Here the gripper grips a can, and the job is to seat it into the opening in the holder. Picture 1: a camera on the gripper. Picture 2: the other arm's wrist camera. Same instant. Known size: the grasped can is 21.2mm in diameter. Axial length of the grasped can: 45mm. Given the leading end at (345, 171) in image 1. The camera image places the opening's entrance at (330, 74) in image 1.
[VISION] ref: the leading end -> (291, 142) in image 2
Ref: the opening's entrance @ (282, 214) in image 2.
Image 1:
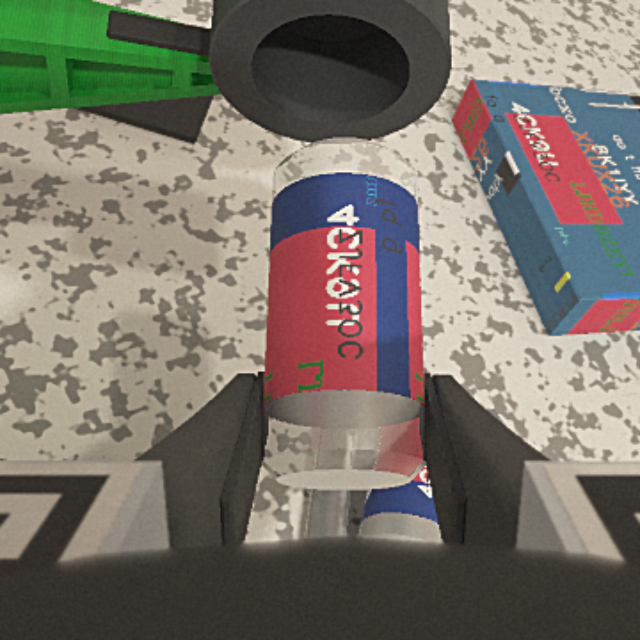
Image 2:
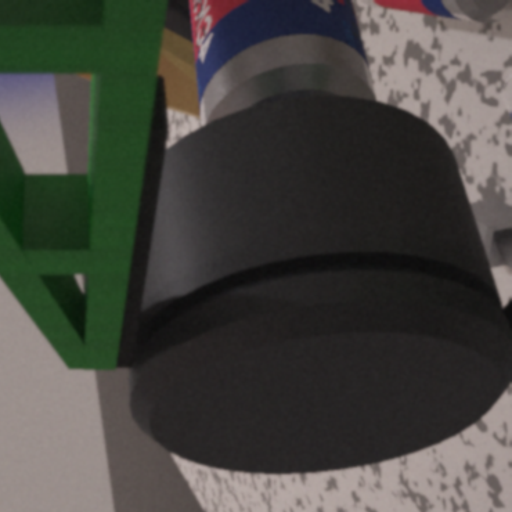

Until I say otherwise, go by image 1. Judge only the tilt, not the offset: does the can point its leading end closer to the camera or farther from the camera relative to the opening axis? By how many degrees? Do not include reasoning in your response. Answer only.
1° closer
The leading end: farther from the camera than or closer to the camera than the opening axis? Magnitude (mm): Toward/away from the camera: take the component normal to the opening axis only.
4.4 mm farther
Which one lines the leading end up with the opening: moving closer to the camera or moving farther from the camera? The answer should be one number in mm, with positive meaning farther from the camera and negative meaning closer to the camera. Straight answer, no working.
-4.4
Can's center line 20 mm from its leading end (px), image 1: (344, 296)
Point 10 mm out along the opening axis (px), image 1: (330, 131)
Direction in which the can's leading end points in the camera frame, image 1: [0.00, -0.94, 0.33]
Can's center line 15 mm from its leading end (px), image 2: (276, 58)
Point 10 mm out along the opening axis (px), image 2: (271, 147)
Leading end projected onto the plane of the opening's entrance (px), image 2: (308, 233)
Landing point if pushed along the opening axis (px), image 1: (345, 94)
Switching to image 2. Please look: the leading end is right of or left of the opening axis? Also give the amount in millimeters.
2.3 mm right
